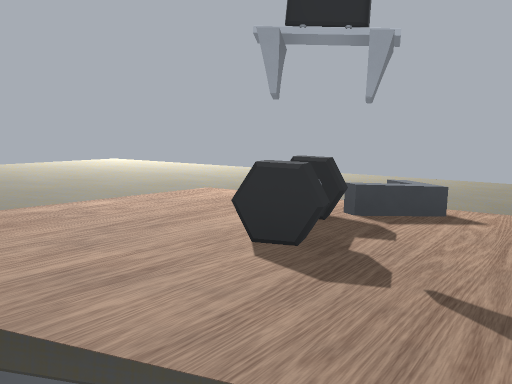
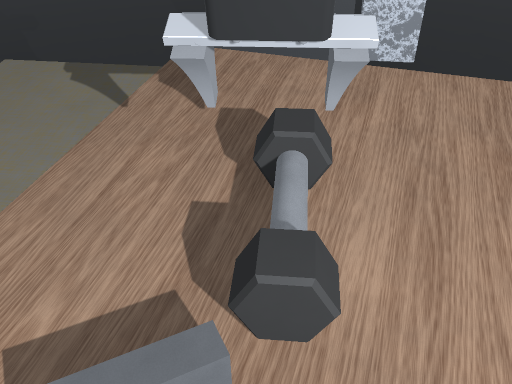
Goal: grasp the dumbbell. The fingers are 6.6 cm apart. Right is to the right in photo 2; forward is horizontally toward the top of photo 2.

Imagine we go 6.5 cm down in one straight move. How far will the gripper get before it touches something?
All the way
